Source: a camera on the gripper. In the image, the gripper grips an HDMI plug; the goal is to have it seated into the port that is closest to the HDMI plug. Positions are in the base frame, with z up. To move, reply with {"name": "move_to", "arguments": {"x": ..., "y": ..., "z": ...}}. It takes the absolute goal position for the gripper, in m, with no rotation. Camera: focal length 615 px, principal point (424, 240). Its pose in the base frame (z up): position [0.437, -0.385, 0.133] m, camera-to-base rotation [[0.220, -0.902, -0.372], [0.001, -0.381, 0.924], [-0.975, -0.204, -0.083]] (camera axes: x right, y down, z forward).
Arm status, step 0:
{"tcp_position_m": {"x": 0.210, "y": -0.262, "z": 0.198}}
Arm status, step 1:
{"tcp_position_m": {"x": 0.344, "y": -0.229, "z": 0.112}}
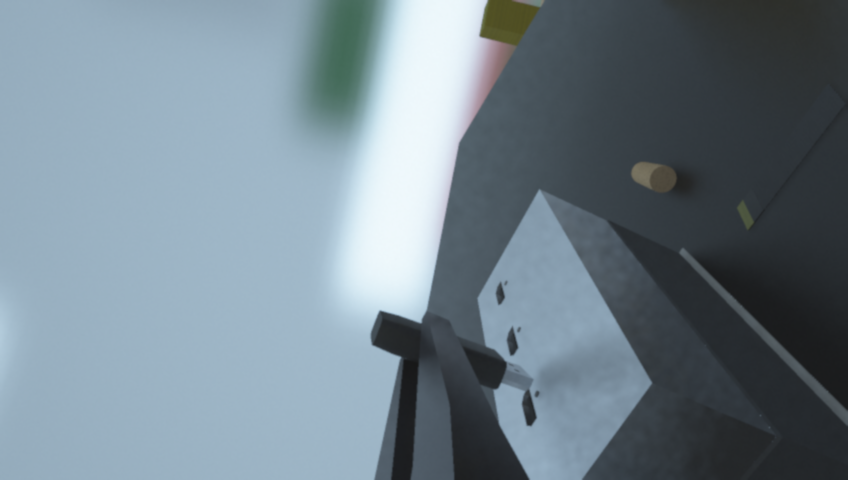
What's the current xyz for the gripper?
{"x": 0.344, "y": -0.229, "z": 0.112}
